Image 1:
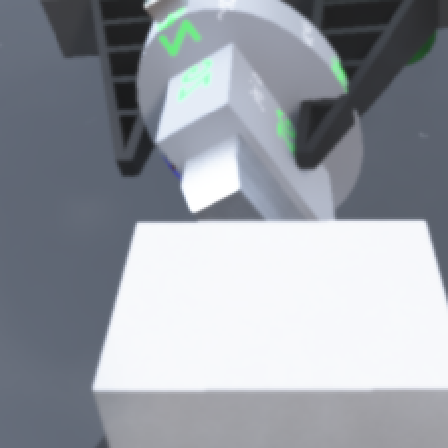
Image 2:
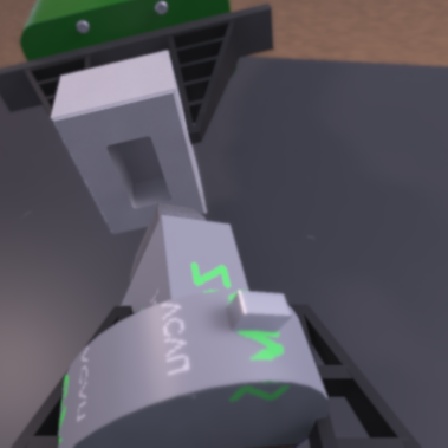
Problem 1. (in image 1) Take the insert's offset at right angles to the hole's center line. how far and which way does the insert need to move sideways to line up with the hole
5 mm right
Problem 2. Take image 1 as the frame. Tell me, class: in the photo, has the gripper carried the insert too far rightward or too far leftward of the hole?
It has carried it too far leftward.
